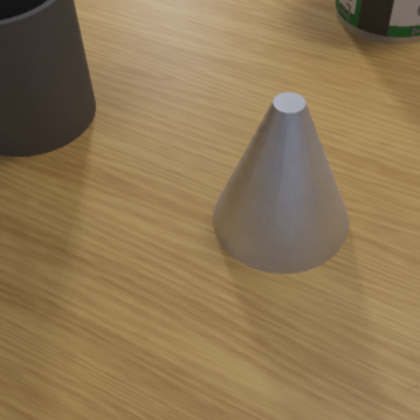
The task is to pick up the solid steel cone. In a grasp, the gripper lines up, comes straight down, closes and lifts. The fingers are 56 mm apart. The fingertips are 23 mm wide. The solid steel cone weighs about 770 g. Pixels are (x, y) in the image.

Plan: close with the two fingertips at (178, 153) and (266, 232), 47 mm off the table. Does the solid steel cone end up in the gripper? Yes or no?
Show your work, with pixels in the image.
Way in: clear.
Between the pads: nothing. They close 11 mm to the side of it.
Answer: No
